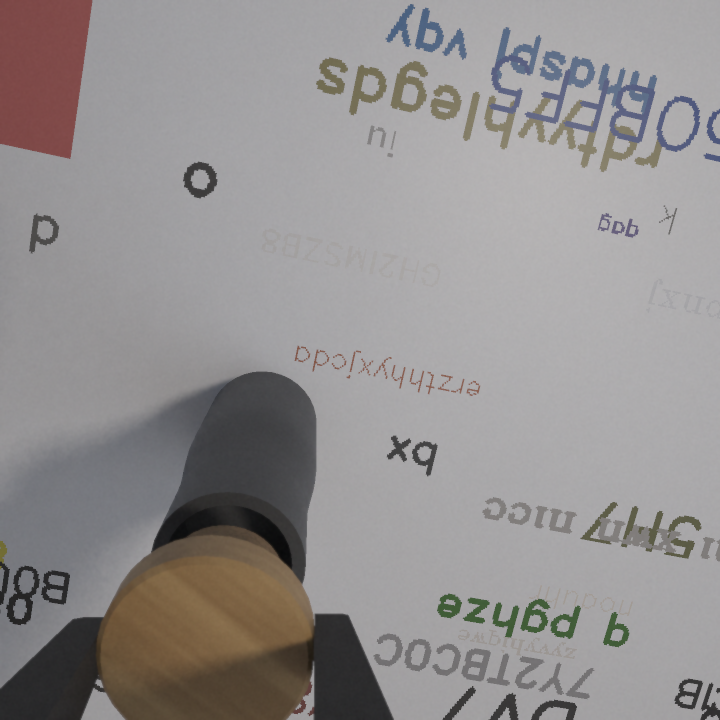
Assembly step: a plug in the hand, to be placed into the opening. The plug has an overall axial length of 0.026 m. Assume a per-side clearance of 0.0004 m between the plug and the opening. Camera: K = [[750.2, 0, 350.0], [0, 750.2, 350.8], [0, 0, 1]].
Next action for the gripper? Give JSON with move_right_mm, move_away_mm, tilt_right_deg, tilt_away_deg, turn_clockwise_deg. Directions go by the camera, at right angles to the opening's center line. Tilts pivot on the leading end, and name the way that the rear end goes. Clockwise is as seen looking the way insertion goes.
{"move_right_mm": 0.0, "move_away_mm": -0.2, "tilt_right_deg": 0, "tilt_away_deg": 0, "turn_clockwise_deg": 0}
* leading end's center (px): (224, 582)
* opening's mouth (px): (228, 565)
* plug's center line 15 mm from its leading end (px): (214, 622)
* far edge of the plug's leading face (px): (211, 635)
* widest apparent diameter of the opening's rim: 128 px
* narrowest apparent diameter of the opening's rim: 117 px
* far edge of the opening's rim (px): (214, 621)
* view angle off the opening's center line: 28°

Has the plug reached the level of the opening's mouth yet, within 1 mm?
no
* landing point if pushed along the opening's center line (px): (228, 566)
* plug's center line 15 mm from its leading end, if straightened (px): (214, 622)
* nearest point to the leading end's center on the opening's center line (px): (224, 581)
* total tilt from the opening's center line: 0°
